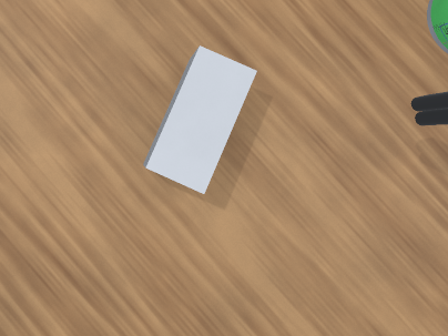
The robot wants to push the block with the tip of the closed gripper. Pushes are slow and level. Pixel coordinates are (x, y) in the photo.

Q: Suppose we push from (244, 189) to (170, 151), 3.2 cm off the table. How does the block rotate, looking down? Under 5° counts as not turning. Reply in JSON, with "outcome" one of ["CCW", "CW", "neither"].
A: {"outcome": "CW"}
